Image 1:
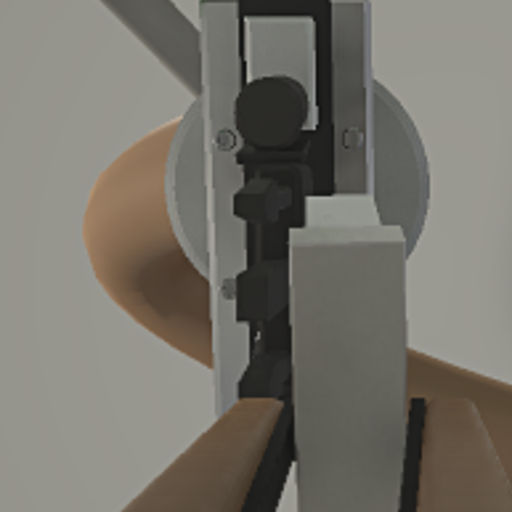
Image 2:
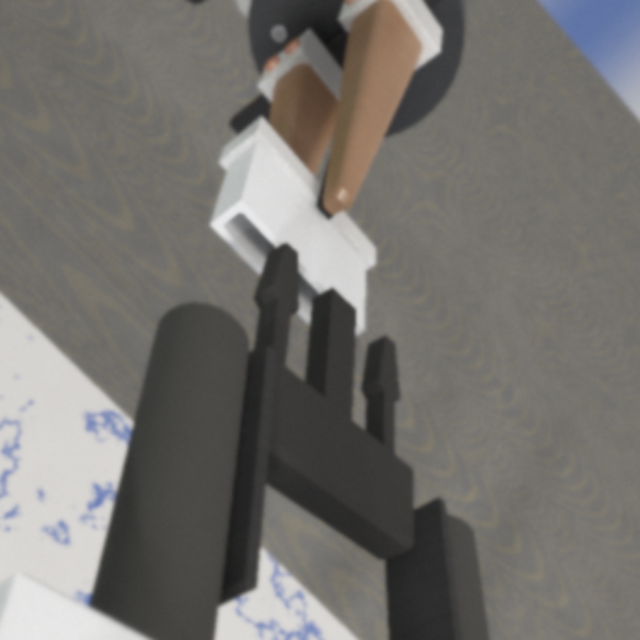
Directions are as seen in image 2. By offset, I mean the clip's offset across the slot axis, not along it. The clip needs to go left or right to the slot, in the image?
Left
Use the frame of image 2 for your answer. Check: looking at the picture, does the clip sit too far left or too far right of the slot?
Too far right
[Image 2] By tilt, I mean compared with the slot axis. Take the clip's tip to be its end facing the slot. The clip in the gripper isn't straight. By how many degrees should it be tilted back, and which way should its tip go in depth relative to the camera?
10°, tip away from the camera
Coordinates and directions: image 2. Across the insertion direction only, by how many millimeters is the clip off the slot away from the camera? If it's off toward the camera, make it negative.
-8.7 mm
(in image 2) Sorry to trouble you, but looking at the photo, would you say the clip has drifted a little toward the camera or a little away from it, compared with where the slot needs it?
toward
